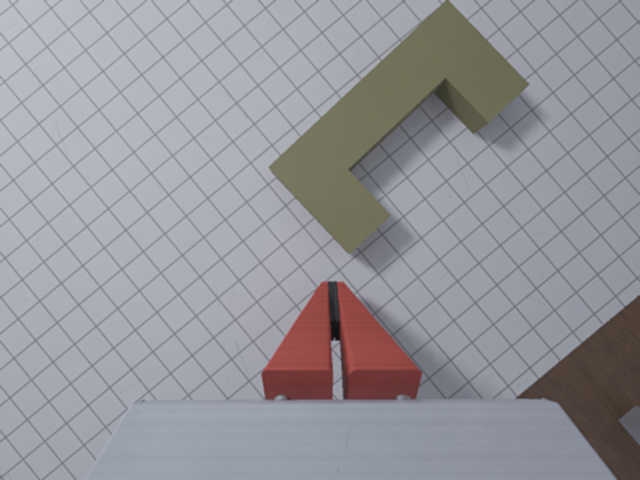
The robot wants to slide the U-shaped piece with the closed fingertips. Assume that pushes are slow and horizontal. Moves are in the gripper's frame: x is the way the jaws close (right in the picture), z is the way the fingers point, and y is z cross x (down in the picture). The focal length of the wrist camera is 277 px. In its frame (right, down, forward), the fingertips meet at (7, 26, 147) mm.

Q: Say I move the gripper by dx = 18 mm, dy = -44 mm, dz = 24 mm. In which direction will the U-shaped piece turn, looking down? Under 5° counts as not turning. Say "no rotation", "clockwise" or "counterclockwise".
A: no rotation

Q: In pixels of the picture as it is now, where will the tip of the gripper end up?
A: (365, 195)

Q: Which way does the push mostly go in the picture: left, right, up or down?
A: up

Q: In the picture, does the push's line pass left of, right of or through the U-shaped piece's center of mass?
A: Through it
